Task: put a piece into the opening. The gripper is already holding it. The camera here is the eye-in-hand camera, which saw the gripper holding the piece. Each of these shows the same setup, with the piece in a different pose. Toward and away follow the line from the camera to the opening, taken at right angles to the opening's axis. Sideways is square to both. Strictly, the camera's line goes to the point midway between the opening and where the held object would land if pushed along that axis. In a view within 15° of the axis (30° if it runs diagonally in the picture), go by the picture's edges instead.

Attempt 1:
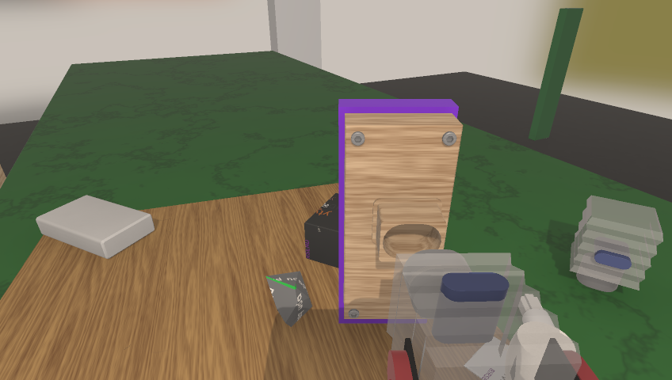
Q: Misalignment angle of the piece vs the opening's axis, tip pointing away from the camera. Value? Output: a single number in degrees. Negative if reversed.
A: -1.2
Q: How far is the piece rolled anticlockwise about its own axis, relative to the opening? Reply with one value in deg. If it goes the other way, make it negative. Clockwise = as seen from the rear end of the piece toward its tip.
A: -1.9
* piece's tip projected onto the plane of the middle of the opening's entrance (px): (425, 241)

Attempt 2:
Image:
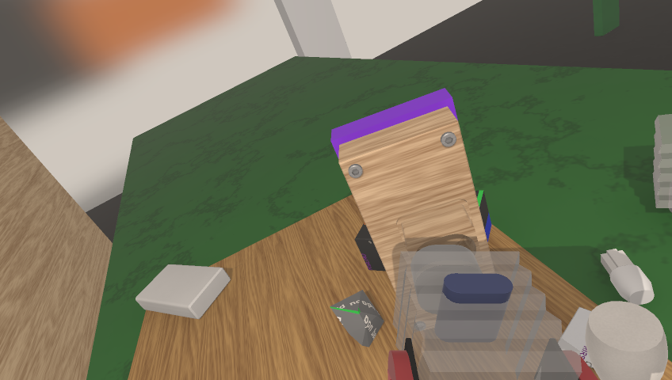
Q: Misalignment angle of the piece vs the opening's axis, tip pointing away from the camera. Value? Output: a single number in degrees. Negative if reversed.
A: -0.6
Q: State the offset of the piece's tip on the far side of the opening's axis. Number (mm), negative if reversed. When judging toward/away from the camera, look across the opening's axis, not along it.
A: -3.9
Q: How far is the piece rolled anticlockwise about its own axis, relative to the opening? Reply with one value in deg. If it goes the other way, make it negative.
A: -21.4
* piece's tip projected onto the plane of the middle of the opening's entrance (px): (437, 249)
